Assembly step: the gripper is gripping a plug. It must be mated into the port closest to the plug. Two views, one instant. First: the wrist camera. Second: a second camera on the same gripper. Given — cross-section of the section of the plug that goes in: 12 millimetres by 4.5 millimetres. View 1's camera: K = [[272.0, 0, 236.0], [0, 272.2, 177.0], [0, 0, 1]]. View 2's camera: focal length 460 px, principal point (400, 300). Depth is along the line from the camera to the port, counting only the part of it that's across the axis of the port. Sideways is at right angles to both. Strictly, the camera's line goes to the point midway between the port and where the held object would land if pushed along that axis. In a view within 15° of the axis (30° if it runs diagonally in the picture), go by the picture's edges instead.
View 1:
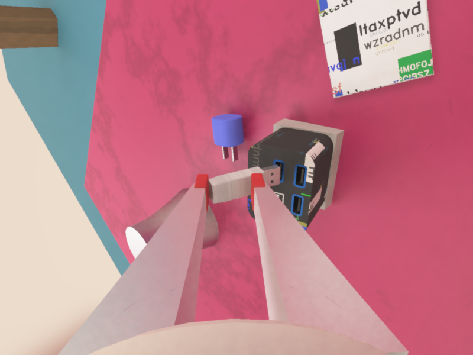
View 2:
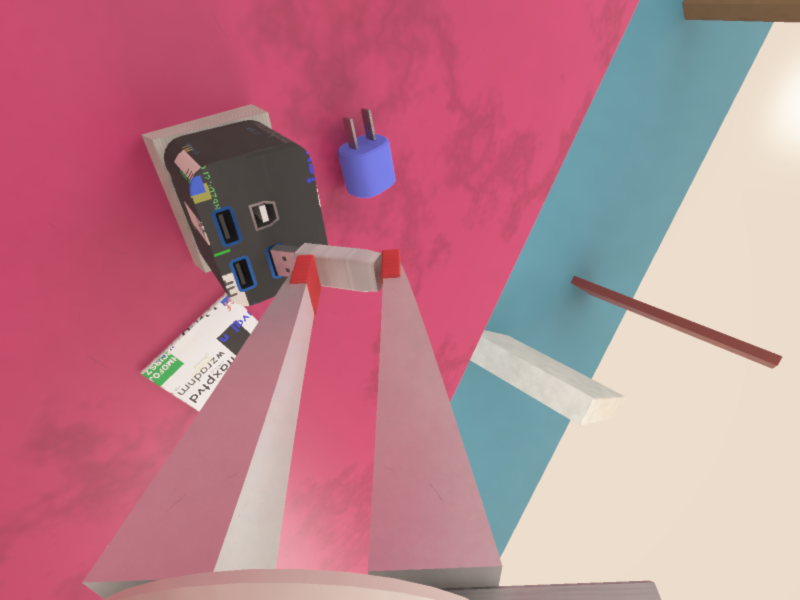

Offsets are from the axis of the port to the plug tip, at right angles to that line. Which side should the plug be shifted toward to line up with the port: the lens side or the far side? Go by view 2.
the far side
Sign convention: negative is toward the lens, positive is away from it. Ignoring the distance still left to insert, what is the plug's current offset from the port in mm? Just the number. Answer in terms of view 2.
-1.6
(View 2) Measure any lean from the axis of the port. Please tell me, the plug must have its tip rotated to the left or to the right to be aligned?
To the right.
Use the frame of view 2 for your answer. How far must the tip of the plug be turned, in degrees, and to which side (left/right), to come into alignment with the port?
32 degrees, right
